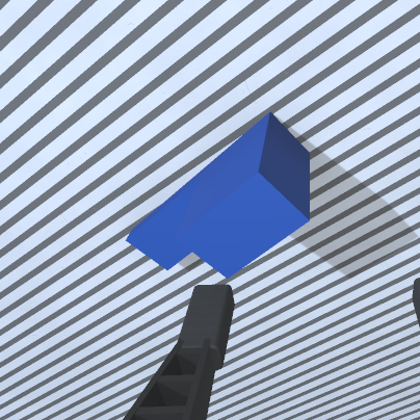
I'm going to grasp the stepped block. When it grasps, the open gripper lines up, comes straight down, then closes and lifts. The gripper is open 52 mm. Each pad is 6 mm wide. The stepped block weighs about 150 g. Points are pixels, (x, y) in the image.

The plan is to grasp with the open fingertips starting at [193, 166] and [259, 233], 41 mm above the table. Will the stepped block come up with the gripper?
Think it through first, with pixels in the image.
Way in: clear.
The fingers overlap it by 29 mm from their tips.
Width at the pads: 34 mm
Once gripped, the pads press on it about 5° from head-on.
Weight: about 150 g
Center of mass: [236, 197], 0 mm horizontally from the middle of where it's gripped
The pads can hold that.
Answer: Yes.
